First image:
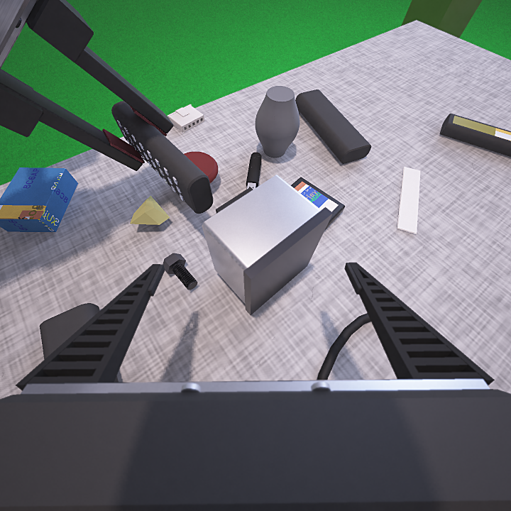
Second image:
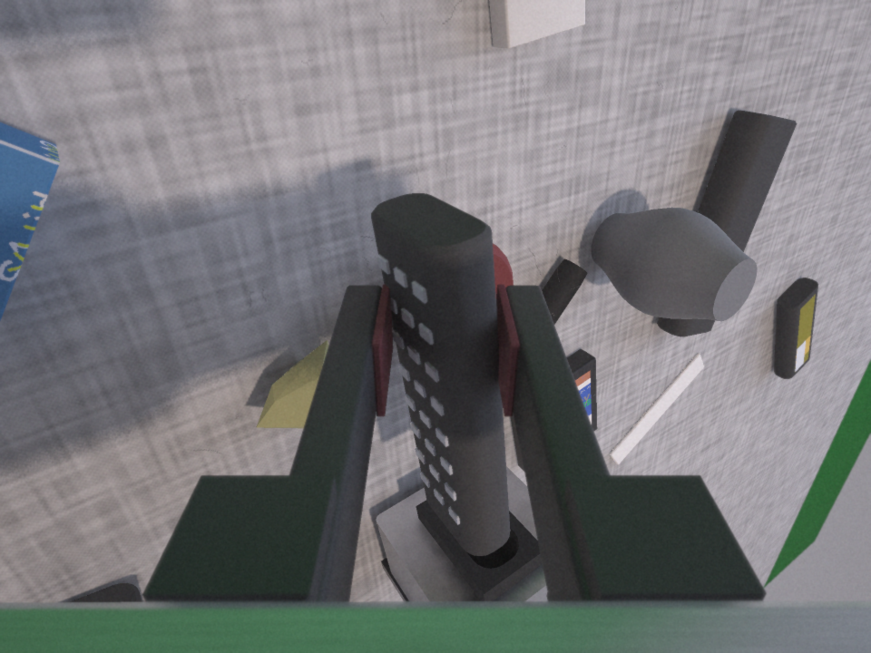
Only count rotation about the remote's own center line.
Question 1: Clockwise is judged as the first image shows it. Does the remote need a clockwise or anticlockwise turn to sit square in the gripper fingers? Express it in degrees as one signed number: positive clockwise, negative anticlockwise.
-32
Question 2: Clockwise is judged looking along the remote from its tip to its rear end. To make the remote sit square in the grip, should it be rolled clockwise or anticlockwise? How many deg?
Anticlockwise, 32°
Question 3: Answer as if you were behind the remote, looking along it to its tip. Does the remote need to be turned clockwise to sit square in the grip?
Yes
